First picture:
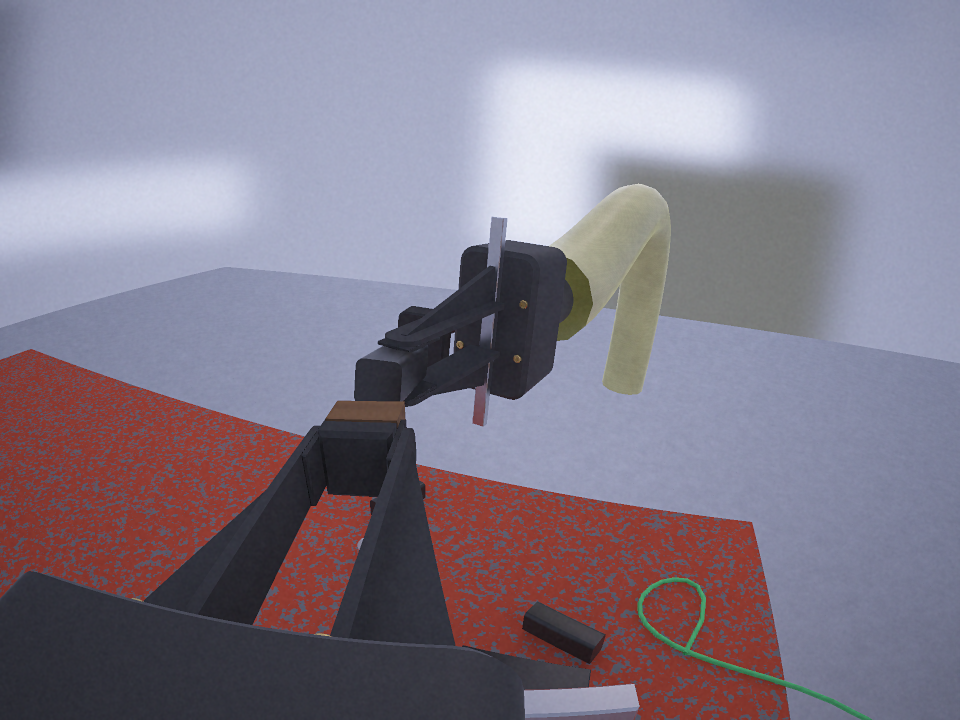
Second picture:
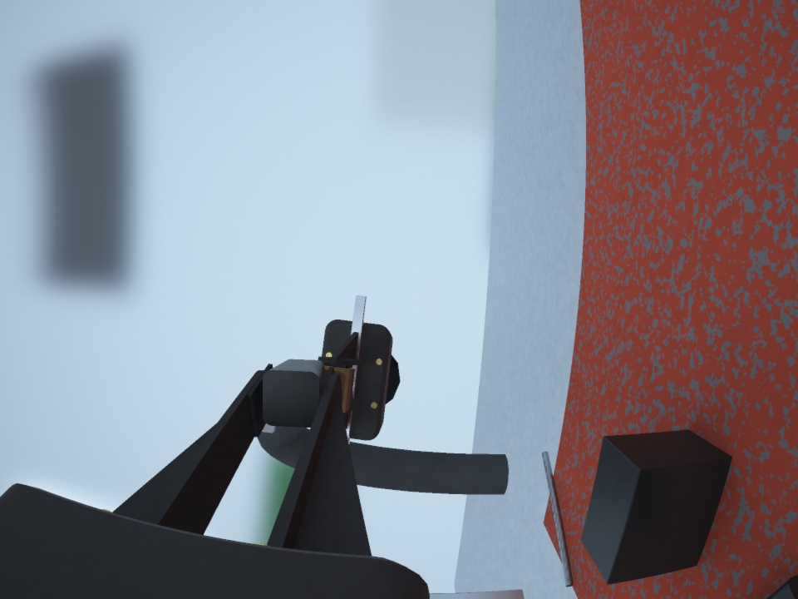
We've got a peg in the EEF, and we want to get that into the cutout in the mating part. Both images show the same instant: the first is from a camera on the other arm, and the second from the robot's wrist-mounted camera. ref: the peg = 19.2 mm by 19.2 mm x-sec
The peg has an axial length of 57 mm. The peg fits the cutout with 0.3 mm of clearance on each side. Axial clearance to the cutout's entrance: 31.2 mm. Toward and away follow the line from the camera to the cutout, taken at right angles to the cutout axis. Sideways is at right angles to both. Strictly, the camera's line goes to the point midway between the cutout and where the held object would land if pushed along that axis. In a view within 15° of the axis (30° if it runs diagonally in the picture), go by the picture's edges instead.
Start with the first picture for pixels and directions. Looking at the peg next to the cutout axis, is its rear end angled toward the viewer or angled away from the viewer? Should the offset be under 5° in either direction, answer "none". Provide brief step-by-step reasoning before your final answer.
Leading end at [377, 383]
50 mm back along its center line: [405, 361]
If it were straight, that would be at [399, 344]
The difference has a component of 11.2 px away from the viewer
At about 1.93 px/mm, that's 11.2 / 1.93 = 5.8 mm
Its rear end leans asin(5.8 / 50) = 7° that way, so its leading end points toward the viewer
Answer: Away
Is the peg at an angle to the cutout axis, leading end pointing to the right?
No
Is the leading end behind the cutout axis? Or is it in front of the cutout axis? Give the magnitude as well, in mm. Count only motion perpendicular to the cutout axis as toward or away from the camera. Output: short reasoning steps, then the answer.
Leading end at [377, 383], cutout at [373, 432]
Gap along the axis ≈ 31.2 mm
Pushed straight in, it lands at [358, 418]
Its miss has a component of 5.7 px toward the viewer
Scale that way ≈ 2.51 px/mm
Offset = 5.7 / 2.51 = 2.3 mm
Answer: In front, 2.3 mm
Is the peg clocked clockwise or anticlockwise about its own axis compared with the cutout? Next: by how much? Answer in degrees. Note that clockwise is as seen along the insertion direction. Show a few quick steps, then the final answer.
Across its leading end, its midline runs from [376, 407] to [379, 360]
Matched to the cutout, that would run from [378, 407] to [376, 360]
So it's rolled about 6° anticlockwise
Answer: Anticlockwise, 6°
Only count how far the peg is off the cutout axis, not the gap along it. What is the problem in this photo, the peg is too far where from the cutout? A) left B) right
A
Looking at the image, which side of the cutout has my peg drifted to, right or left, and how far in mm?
Left, 6.6 mm
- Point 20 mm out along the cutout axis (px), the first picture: [384, 407]
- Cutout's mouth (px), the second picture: [325, 388]
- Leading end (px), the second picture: [303, 380]
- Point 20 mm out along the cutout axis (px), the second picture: [318, 390]
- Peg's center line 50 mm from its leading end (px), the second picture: [292, 396]
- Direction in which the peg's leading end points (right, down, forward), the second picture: [-0.15, 0.10, 0.98]
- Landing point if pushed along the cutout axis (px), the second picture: [317, 378]
